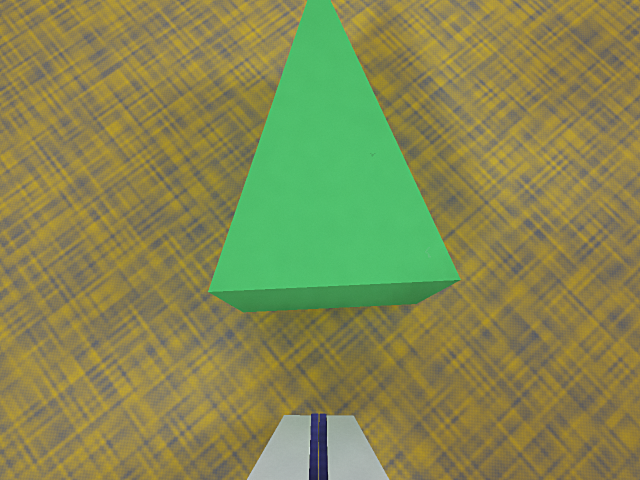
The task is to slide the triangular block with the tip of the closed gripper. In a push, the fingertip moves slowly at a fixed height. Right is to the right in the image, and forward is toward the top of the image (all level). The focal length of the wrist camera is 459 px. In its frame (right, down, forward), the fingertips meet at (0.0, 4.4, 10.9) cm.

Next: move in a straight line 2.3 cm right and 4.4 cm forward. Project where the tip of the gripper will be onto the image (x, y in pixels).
(407, 244)

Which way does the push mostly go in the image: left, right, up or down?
up

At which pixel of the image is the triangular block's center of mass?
(326, 201)

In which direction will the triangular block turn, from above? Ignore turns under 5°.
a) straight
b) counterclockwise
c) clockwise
b

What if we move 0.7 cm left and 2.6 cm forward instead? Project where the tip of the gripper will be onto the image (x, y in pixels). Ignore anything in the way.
(291, 316)

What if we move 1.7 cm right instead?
(388, 426)

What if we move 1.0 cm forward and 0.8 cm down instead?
(318, 381)
